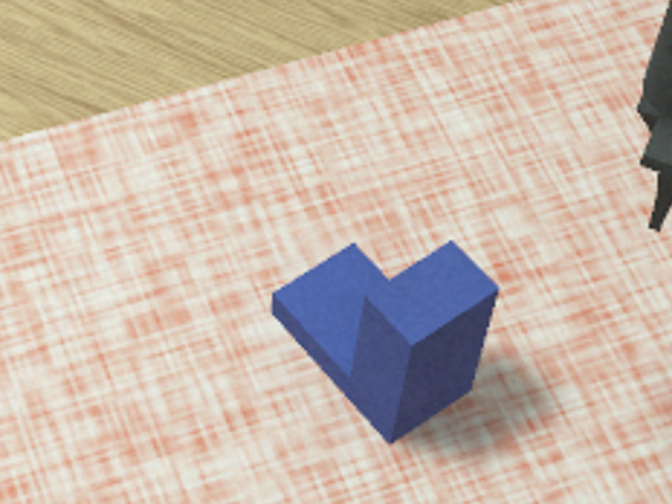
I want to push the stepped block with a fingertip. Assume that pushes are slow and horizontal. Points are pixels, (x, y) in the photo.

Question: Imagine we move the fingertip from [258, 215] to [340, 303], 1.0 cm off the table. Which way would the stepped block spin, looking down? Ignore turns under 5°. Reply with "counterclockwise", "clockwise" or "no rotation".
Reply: no rotation
